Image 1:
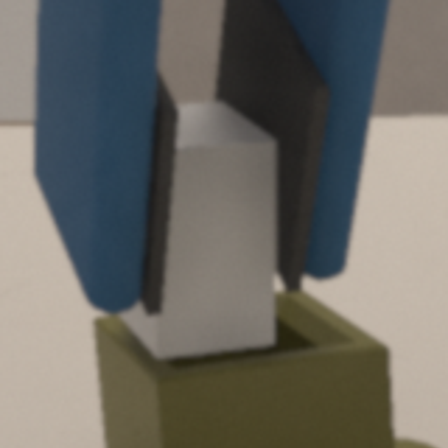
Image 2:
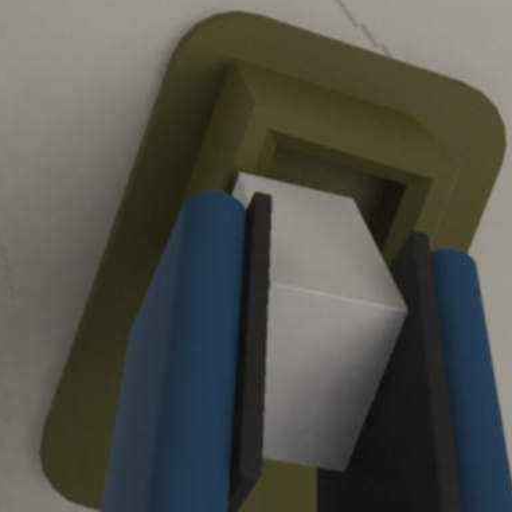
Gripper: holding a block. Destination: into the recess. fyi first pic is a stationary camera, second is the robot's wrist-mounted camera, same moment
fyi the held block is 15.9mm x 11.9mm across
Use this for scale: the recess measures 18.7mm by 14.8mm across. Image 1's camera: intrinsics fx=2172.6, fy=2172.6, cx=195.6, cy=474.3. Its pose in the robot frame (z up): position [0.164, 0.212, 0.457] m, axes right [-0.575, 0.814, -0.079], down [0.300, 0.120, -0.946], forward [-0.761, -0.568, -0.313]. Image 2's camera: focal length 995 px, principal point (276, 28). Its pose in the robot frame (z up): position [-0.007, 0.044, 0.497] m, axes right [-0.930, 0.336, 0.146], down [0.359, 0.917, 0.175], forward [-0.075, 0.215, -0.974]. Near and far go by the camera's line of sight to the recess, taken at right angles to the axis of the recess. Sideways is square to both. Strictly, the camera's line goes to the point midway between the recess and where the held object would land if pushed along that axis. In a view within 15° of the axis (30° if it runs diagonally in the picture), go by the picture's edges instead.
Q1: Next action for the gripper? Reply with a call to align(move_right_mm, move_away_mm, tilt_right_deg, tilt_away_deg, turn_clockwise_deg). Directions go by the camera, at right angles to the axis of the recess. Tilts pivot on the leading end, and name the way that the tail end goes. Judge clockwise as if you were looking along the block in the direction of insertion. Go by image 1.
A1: align(4.3, 2.0, -4, 5, 3)
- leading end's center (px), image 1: (191, 326)
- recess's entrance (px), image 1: (234, 329)
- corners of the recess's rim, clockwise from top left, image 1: (141, 319), (276, 300), (333, 340), (187, 362)
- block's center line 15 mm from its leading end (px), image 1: (189, 180)
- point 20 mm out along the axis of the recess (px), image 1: (219, 132)
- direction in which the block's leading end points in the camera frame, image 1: [0.01, 0.92, 0.40]
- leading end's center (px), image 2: (272, 255)
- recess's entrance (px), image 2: (315, 254)
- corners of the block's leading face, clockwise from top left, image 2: (239, 171), (352, 198), (302, 333), (192, 311)
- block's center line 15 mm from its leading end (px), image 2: (297, 342)
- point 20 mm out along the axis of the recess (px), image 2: (359, 349)
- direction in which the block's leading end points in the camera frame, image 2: [-0.15, -0.29, 0.95]
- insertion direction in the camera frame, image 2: [-0.15, -0.17, 0.97]
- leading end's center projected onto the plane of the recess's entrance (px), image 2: (270, 250)
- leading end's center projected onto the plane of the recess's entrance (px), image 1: (192, 338)
